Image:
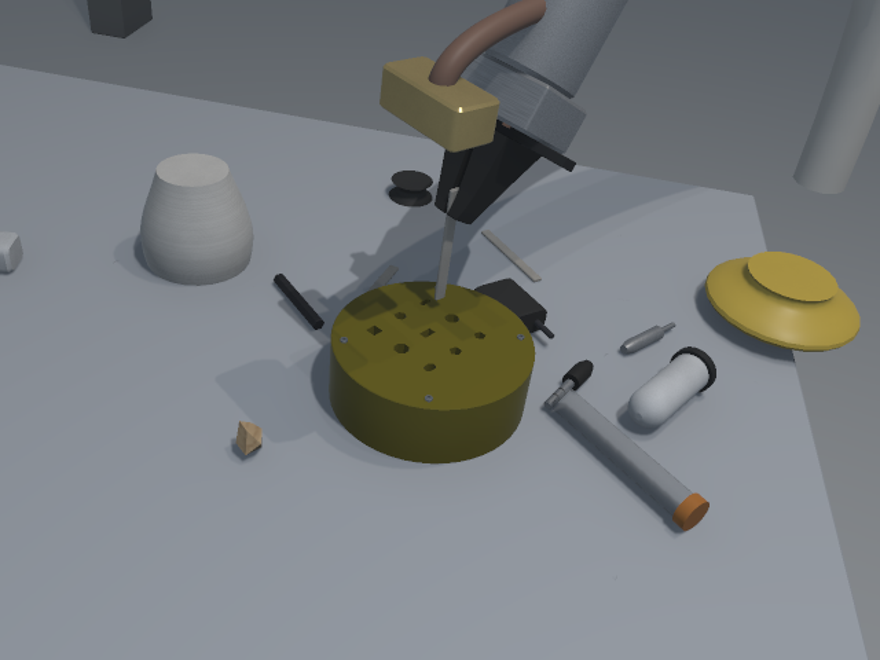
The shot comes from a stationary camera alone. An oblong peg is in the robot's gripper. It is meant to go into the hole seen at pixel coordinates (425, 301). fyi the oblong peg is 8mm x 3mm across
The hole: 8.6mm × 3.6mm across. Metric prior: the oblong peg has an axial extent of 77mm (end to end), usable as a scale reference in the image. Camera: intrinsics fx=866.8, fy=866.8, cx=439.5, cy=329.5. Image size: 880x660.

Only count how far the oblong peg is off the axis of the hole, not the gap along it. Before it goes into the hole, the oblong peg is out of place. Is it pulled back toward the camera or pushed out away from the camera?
Pulled back
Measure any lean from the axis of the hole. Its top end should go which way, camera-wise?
Toward the camera.
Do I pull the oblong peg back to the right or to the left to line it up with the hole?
left
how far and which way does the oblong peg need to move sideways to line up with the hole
8.6 mm left
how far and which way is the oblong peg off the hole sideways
8.6 mm right
